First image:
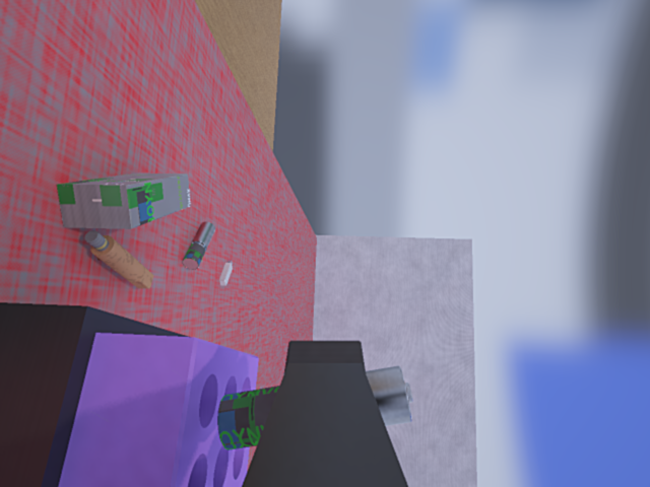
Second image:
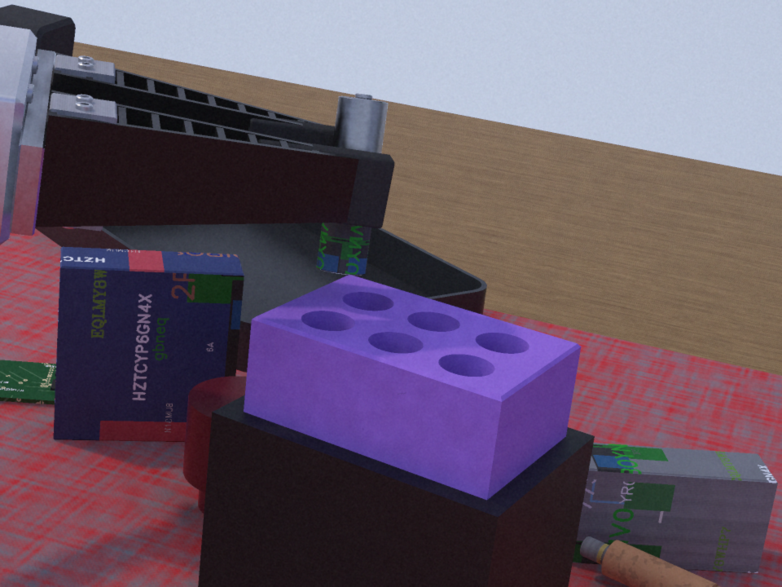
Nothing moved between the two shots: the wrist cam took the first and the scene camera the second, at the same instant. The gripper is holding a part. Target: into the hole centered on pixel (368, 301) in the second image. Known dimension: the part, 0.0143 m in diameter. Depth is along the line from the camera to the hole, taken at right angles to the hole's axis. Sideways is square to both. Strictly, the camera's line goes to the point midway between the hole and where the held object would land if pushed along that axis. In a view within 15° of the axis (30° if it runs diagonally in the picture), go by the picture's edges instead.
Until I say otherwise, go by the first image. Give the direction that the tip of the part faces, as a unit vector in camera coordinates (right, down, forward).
[-0.98, 0.19, 0.09]
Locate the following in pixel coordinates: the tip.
[226, 421]
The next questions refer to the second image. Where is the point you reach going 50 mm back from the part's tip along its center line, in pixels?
[363, 98]
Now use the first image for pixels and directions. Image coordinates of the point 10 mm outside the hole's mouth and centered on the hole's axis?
[241, 402]
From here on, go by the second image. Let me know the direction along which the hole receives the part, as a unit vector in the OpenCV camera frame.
[-0.11, 0.93, 0.34]
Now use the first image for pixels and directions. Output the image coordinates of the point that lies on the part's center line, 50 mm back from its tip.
[406, 392]
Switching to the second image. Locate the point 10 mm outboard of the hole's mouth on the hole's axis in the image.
[371, 269]
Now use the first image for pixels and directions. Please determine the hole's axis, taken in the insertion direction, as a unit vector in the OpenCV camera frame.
[-1.00, -0.03, 0.07]
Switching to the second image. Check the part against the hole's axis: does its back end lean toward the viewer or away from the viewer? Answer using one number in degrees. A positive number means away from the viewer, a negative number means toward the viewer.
13
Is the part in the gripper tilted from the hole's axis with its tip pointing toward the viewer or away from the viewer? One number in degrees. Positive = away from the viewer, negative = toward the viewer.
-13
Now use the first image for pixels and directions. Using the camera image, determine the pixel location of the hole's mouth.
[209, 400]
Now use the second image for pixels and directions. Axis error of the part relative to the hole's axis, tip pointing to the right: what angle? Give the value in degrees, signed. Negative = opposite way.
-1
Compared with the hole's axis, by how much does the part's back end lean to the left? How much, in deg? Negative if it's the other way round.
-1
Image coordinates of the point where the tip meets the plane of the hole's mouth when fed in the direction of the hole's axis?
[337, 298]
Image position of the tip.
[340, 271]
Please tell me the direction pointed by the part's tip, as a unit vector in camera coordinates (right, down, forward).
[-0.13, 0.98, 0.13]
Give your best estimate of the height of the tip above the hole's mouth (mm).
8.4 mm
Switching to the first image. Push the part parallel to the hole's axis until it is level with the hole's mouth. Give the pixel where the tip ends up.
[197, 419]
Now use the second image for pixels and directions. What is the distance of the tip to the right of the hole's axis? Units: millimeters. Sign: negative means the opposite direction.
-8.9
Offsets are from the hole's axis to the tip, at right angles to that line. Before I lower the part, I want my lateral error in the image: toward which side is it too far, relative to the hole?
The left.
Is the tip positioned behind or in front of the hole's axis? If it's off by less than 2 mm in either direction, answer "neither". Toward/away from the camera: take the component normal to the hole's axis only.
neither
